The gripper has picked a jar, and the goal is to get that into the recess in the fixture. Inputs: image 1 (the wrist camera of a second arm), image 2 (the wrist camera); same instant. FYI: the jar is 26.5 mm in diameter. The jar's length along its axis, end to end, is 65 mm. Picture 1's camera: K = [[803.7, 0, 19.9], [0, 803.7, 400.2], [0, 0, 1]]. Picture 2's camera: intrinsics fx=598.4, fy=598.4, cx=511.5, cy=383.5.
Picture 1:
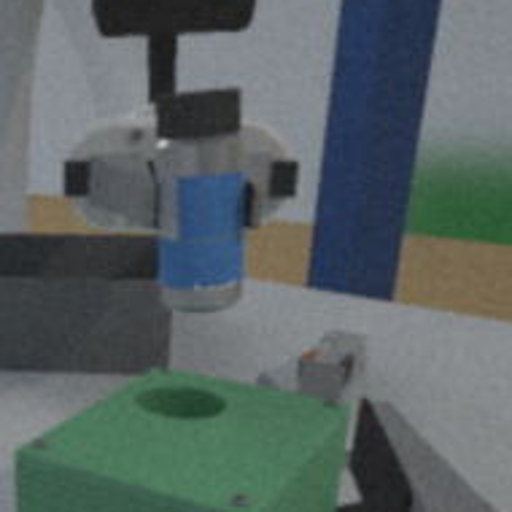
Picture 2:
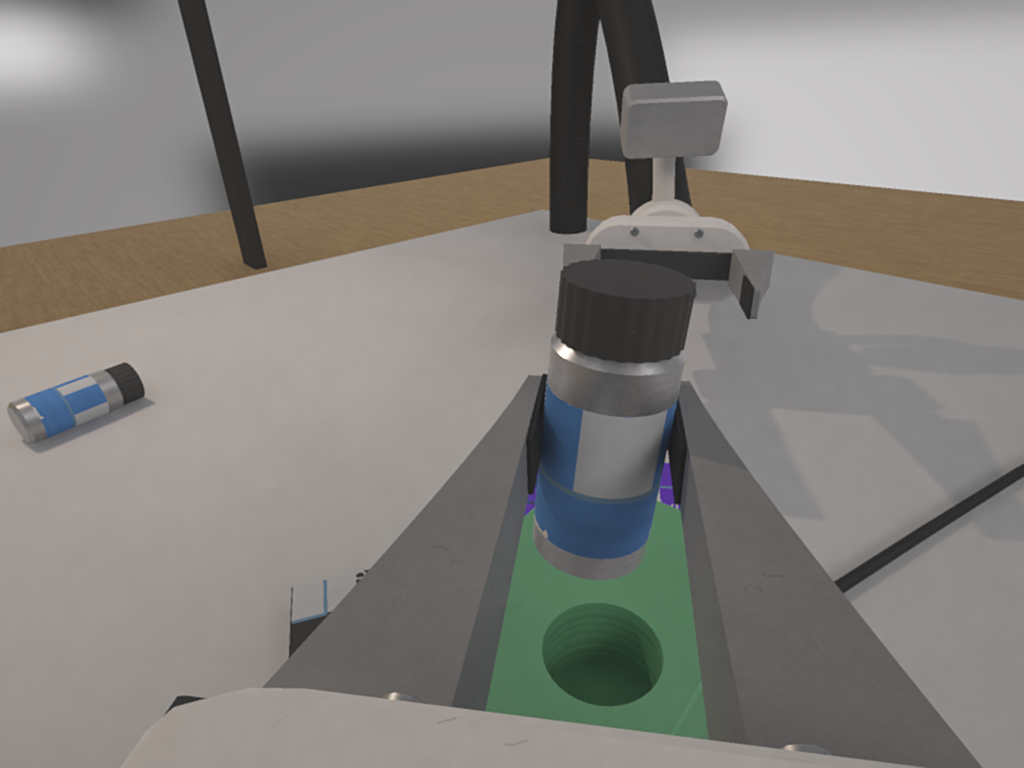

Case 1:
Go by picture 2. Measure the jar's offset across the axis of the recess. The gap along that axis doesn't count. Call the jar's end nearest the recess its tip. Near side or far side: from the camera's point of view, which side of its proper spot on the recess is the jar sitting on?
Far side
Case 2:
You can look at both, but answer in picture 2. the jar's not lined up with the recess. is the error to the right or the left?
to the left
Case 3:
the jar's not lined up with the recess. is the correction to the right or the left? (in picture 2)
to the right
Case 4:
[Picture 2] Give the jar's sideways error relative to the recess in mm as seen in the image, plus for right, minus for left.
-4.3 mm
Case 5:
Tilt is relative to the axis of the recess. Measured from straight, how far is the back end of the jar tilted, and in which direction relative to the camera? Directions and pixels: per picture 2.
2°, away from the camera
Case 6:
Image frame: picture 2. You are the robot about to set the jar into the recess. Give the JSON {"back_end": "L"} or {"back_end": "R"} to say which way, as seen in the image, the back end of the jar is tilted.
{"back_end": "R"}
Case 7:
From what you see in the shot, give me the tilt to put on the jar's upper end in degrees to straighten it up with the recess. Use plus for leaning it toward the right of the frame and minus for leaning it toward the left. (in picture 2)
-5°
